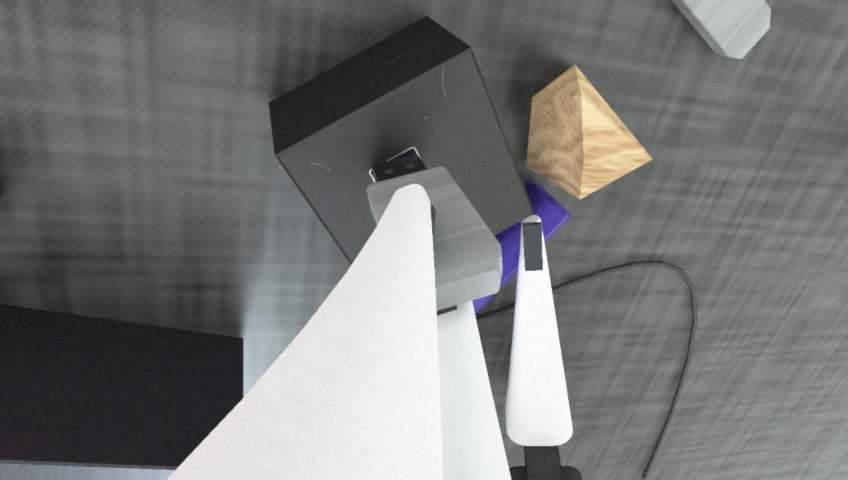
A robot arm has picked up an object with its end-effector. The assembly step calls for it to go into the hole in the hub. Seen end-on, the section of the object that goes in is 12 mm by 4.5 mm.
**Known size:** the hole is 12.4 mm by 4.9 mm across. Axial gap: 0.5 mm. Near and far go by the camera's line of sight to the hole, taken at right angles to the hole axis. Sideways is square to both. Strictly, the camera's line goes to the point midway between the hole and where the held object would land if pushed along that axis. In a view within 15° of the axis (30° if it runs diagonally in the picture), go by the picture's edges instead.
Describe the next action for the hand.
Twist the object 16 deg counterclockwise, as seen from its rear end. Then guide it straight in.

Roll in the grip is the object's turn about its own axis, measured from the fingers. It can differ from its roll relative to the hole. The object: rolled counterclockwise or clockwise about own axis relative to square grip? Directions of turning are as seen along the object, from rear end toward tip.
clockwise

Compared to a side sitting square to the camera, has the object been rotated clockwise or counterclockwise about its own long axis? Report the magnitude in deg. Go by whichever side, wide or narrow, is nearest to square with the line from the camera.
16 deg clockwise

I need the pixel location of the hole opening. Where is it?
(395, 167)

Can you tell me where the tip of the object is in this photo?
(396, 167)

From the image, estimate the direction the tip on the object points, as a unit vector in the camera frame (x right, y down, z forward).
[-0.27, -0.52, 0.81]

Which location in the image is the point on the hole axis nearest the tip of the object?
(396, 167)

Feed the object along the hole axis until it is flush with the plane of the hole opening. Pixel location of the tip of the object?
(395, 166)

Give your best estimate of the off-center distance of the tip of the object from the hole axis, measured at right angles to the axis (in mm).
0
